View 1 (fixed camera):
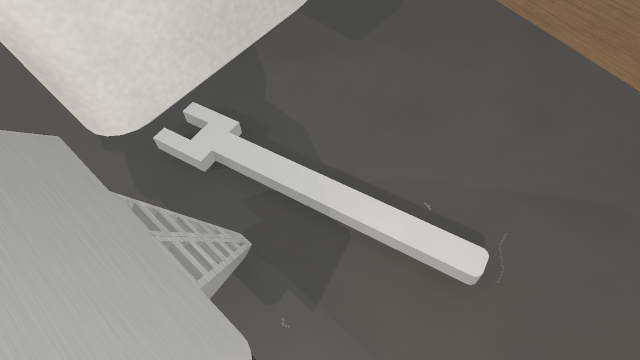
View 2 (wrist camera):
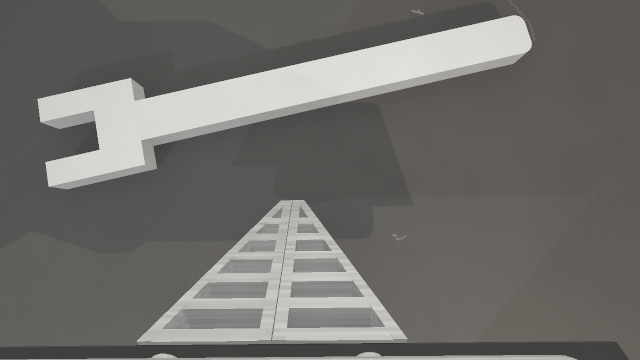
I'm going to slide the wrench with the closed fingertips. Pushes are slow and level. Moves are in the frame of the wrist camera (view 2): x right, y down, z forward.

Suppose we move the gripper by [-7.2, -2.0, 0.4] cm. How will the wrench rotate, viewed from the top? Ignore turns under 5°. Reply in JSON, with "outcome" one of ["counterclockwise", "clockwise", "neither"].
{"outcome": "clockwise"}
